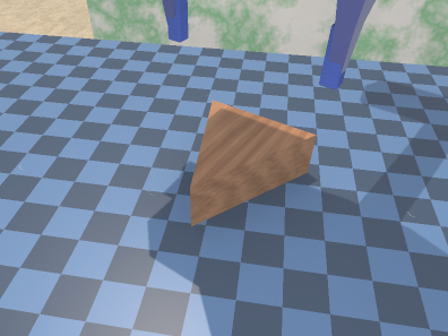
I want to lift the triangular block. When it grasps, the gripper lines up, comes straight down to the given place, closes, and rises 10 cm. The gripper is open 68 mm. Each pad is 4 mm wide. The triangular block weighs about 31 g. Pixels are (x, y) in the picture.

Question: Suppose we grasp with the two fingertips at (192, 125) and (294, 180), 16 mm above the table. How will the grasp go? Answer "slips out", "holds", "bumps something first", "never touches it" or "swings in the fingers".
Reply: holds
